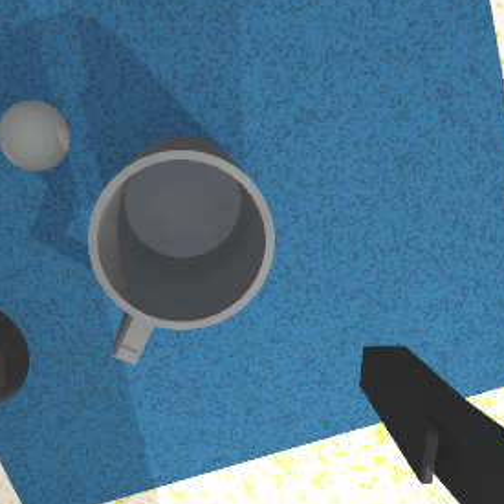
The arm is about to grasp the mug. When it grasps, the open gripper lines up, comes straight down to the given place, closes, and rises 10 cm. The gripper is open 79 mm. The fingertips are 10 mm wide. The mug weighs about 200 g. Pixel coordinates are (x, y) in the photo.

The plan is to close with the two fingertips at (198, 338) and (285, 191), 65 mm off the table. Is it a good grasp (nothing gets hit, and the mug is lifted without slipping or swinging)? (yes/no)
no
